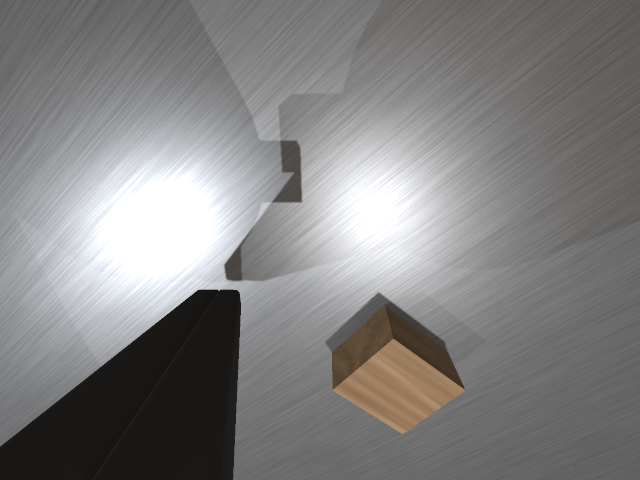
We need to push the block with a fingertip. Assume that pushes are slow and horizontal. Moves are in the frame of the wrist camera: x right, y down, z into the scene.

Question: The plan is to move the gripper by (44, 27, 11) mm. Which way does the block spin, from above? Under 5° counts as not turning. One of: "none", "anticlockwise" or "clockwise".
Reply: anticlockwise
